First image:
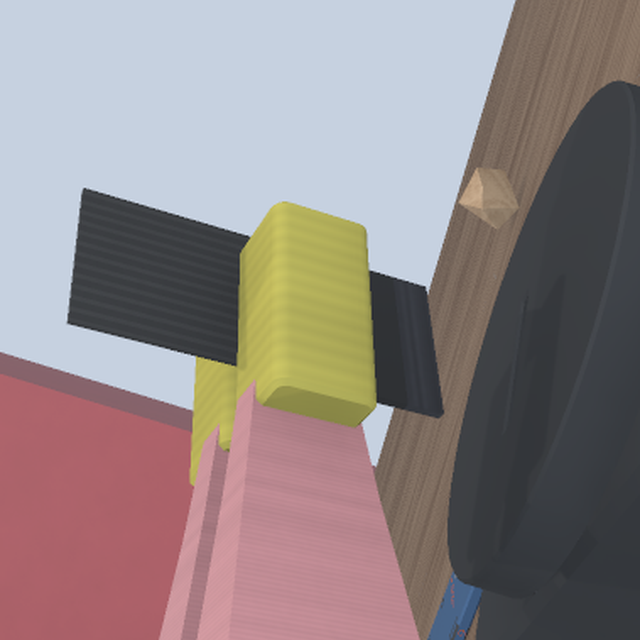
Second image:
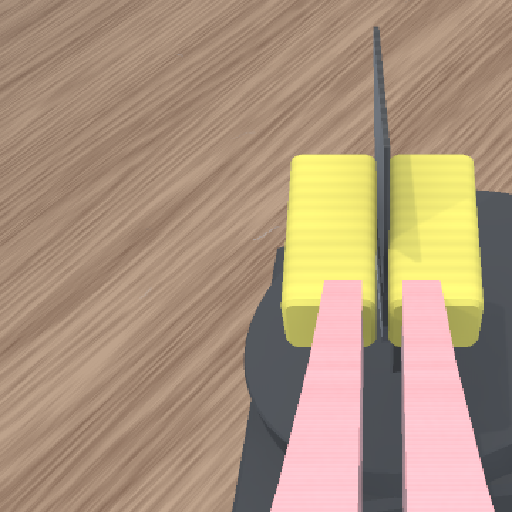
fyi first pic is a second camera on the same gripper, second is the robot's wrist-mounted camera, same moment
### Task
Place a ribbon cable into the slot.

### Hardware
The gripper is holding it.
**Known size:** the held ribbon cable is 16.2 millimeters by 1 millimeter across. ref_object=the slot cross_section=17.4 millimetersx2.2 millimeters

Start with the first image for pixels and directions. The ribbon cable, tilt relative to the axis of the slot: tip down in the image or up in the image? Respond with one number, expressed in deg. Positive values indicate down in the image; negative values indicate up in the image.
-1
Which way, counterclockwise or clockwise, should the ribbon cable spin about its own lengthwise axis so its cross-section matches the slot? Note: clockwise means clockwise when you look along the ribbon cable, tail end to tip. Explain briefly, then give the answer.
Across its tip, its midline runs from (423,289) to (441,416)
Matched to the slot, that would run from (426,286) to (438,418)
So it's rolled about 4° counterclockwise
Final answer: Clockwise
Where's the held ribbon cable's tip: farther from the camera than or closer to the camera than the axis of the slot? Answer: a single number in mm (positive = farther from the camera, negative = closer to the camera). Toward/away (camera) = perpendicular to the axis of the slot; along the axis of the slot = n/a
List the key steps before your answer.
The first image: tip at (432,350), slot at (516,358)
The second image: tip at (381,286), slot at (401,321)
Let g be the gap along the axis, d the offset away from the first image's camera, and s the offset downward in the first image
s ≈ 1.7 mm
In the first image it looks 8.2 mm out along the axis: 0.98 g + 0.19 d = 8.2
In the second image it looks -0.9 mm across the axis (right is positive): -0.57 d - 0.82 s = -0.9
Solving: g = 8.5 mm, d = -0.9 mm
Final answer: -0.9
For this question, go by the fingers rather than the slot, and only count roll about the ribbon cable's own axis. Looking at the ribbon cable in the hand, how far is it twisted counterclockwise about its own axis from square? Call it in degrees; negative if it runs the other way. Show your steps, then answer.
Across its tip, its midline runs from (423,289) to (441,416)
Square in the fingers, that would run from (426,286) to (438,418)
So it's rolled about 4° counterclockwise
Final answer: +4
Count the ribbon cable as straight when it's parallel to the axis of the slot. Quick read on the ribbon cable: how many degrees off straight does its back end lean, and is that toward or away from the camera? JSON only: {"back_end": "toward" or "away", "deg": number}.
{"back_end": "toward", "deg": 21}
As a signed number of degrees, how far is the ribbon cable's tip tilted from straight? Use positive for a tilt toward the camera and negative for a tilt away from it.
-21°
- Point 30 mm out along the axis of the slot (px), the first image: (234,273)
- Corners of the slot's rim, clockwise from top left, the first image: (528,289), (510,420), (503,432), (521,302)
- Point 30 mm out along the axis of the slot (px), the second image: (338,145)
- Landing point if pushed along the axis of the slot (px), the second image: (397,331)
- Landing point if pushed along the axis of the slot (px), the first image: (512,374)
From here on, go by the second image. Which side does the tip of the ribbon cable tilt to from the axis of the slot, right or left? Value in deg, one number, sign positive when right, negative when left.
-11
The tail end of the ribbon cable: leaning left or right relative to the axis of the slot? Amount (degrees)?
11° right
